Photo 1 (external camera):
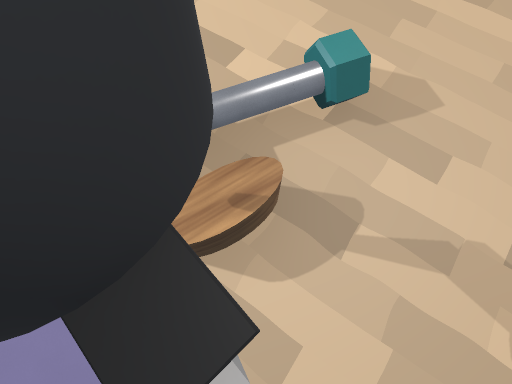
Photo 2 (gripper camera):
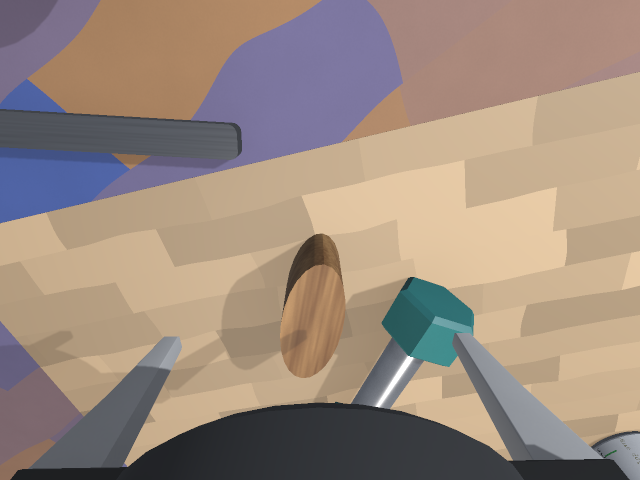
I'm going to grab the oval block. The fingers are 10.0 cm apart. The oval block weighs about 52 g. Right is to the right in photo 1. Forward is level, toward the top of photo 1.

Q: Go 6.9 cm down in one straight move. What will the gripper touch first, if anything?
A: Nothing
